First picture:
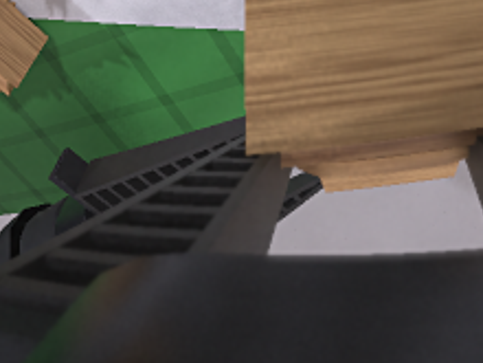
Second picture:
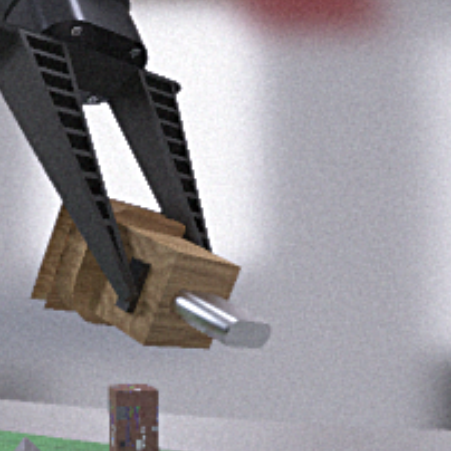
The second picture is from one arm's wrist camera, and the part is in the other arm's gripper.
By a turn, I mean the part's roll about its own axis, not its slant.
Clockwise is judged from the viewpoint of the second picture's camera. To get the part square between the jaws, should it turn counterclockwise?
Yes
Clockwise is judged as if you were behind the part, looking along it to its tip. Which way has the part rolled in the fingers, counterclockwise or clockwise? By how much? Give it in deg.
5° counterclockwise
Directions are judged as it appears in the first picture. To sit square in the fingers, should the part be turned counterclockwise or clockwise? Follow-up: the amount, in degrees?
5° clockwise
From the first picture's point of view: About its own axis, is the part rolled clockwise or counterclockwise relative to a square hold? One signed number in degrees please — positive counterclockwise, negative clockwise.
+5
